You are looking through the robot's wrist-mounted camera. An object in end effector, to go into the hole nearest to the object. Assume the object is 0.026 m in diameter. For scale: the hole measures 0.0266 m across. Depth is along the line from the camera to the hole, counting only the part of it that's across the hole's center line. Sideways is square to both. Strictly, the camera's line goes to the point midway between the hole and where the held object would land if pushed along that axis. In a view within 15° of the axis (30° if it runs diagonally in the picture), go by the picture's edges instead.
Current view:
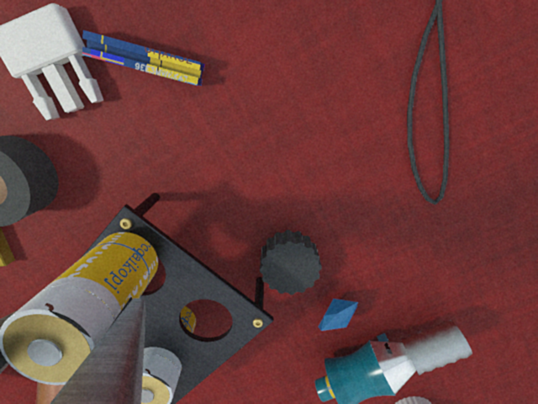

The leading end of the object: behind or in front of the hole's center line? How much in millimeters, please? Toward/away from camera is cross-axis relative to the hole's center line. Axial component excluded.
in front, 7.7 mm

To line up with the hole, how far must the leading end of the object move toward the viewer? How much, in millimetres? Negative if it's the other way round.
-7.7

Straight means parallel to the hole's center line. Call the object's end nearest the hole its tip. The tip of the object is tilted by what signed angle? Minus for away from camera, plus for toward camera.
-2°

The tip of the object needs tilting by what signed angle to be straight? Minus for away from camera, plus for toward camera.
+2°
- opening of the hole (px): (137, 272)
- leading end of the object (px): (128, 259)
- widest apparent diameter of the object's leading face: 62 px
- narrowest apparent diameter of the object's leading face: 51 px
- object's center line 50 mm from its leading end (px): (47, 350)
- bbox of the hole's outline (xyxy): [107, 246, 165, 295]
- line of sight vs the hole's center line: 40 deg
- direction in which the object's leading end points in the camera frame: [-0.01, -0.31, 0.95]
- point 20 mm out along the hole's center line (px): (116, 300)
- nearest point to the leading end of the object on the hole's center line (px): (131, 279)
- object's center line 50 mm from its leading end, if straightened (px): (47, 354)
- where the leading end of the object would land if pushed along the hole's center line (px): (133, 253)
